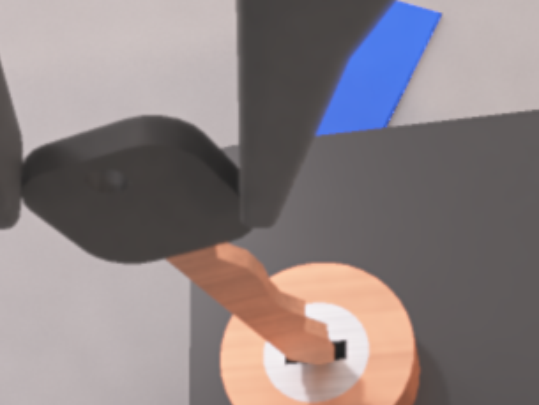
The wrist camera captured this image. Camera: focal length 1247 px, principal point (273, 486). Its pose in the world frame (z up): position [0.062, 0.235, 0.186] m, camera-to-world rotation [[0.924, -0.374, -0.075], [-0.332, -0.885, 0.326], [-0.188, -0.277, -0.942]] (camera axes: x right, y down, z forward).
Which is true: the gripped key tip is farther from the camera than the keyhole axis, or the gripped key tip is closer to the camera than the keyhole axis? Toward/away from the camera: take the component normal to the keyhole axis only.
closer
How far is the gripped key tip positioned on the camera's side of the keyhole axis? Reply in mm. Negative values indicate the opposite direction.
1
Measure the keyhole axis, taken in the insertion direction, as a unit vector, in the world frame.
[0.00, 0.00, -1.00]
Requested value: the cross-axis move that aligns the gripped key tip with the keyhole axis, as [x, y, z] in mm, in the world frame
[-1.0, 1.1, 0.0]
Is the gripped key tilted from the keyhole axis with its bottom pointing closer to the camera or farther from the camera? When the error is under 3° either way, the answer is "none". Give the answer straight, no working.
closer
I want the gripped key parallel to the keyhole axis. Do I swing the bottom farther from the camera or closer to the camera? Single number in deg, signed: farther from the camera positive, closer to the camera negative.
6
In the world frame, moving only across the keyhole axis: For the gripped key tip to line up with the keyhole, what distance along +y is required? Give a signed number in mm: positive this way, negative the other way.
1
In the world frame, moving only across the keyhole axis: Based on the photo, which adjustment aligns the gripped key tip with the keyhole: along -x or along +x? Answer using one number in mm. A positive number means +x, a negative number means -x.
-1
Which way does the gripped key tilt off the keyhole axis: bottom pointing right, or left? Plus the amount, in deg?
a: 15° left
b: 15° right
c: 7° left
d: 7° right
b
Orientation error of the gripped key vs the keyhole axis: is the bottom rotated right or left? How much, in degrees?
right, 15°
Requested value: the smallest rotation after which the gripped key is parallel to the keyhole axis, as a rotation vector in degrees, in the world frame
[6, 15, 0]
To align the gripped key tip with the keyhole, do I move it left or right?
left
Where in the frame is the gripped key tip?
(326, 355)
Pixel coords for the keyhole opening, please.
(315, 352)
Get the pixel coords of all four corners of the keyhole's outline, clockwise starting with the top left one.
(284, 345), (347, 339), (347, 359), (284, 365)
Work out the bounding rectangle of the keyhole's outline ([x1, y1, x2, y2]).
[284, 339, 347, 365]
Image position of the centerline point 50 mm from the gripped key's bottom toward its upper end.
(94, 155)
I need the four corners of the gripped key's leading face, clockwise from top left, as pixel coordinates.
(318, 349), (333, 346), (334, 361), (318, 364)
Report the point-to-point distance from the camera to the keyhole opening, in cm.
15.6 cm
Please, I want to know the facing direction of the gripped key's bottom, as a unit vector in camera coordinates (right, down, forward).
[0.45, 0.27, 0.85]
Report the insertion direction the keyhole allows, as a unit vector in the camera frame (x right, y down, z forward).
[0.19, 0.28, 0.94]
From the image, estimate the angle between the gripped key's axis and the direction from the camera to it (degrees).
33°
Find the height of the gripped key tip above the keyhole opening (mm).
0 mm
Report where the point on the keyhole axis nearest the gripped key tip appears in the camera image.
(315, 350)
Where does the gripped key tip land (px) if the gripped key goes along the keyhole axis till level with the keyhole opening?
(326, 357)
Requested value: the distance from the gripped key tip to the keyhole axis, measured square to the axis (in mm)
2 mm
